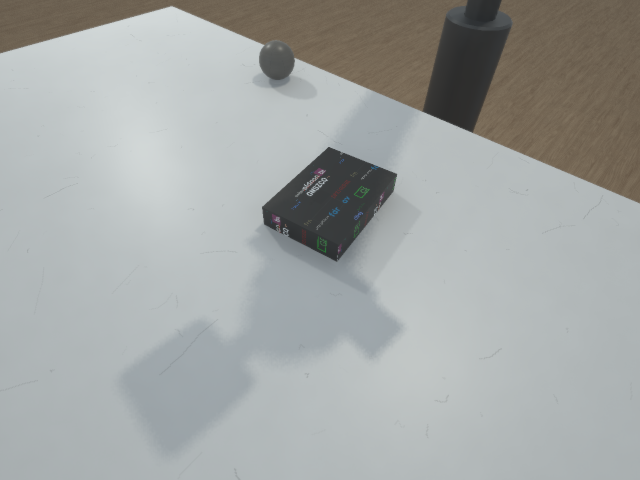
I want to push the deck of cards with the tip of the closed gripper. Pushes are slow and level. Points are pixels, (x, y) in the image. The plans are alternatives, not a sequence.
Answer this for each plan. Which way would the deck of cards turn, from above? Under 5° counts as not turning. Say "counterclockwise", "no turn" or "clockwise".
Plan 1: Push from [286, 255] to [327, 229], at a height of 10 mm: counterclockwise
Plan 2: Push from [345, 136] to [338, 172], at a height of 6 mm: no turn
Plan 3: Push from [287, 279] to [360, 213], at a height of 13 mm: counterclockwise
